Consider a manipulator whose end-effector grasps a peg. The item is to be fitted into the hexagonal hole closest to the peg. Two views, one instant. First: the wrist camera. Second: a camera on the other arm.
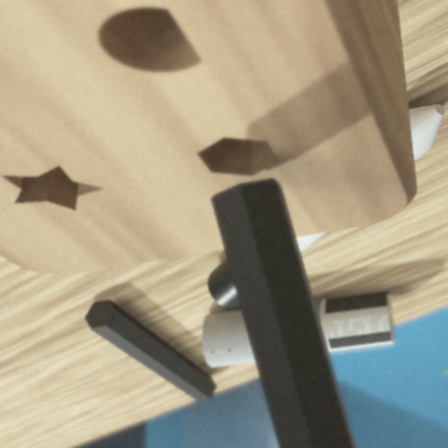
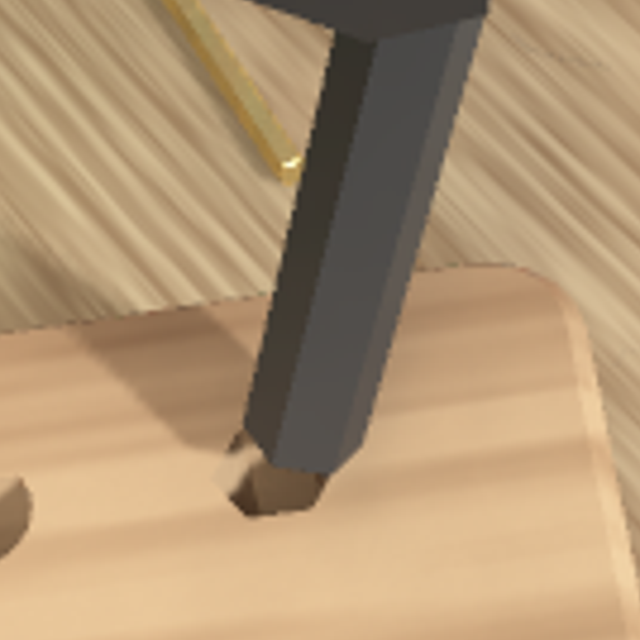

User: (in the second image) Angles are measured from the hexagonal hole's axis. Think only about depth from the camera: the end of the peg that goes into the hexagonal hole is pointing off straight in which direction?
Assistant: Toward the camera

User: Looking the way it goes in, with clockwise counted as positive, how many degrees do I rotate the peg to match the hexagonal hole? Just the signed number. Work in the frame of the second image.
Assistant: -6

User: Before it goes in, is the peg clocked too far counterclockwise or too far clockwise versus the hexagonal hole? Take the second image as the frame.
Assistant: clockwise

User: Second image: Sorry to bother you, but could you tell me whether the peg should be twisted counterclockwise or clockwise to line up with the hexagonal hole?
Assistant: Counterclockwise

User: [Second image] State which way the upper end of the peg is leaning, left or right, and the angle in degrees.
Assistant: Right, 21 degrees

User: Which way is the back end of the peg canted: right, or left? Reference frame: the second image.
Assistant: It's canted right.

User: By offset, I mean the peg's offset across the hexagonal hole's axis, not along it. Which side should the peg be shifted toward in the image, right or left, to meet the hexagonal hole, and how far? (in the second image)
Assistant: Left, 2.4 mm

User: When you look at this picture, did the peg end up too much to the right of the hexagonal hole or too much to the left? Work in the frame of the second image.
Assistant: right
